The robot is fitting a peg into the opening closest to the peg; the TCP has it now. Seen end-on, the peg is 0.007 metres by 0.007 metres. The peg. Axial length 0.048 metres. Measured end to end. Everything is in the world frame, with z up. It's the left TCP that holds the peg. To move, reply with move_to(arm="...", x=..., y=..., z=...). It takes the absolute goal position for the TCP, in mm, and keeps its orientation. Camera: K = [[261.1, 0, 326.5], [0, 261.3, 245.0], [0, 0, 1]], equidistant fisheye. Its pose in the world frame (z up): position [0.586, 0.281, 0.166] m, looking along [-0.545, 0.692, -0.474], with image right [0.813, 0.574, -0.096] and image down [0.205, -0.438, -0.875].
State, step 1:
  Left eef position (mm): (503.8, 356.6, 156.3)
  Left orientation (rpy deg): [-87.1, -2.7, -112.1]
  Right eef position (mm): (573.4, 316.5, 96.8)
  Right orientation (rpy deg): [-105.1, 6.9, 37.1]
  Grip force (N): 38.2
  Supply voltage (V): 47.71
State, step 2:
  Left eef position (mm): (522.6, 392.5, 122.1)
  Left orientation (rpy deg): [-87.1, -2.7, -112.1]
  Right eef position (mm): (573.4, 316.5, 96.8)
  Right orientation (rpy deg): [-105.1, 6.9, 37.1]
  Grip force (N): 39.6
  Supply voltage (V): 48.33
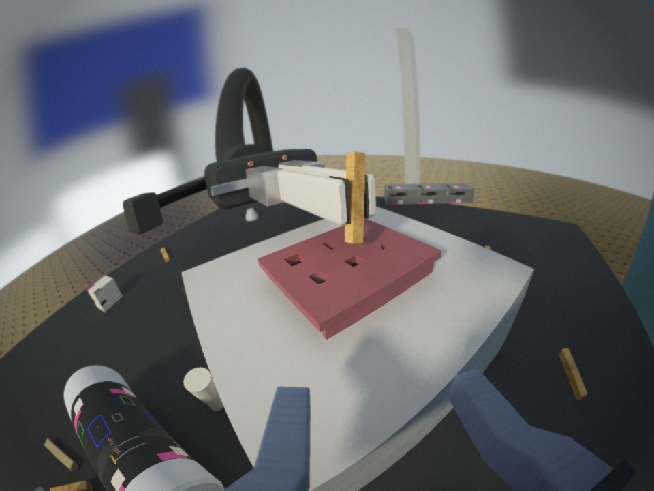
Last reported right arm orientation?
[-105.1, 6.9, 37.1]
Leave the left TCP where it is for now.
move_to(arm="left", x=522.6, y=392.5, z=122.1)
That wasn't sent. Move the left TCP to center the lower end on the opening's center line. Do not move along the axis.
move_to(arm="left", x=525.2, y=387.8, z=122.1)
